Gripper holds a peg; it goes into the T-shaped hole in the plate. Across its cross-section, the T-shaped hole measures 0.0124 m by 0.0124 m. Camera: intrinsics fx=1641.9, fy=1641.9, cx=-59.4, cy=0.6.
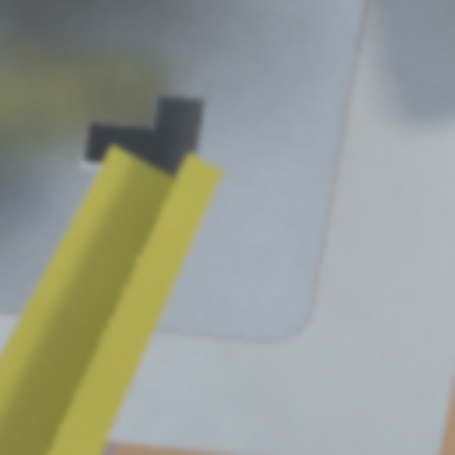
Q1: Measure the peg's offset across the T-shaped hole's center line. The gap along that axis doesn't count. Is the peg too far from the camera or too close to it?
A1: Too close to the camera, by 1 mm.
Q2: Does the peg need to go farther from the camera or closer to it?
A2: Farther from the camera, by 1 mm.
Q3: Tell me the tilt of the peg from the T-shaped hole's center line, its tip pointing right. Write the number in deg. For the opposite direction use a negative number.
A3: +25
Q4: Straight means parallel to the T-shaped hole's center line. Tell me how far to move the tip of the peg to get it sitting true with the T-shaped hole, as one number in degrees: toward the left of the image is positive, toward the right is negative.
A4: 25°
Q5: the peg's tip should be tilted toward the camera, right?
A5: no
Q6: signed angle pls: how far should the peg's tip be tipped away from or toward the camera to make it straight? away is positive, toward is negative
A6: +8°
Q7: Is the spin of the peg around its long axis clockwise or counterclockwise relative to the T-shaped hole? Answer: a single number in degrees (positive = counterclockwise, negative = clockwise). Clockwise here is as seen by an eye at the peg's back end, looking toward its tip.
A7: -16
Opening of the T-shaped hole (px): (142, 149)
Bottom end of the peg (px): (153, 182)
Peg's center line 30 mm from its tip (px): (60, 373)
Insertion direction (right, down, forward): [0.01, -0.24, 0.97]
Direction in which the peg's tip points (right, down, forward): [0.38, -0.47, 0.80]
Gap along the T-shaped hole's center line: 13 mm
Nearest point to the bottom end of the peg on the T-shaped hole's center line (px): (156, 193)
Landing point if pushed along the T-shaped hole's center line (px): (139, 139)
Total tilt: 27°
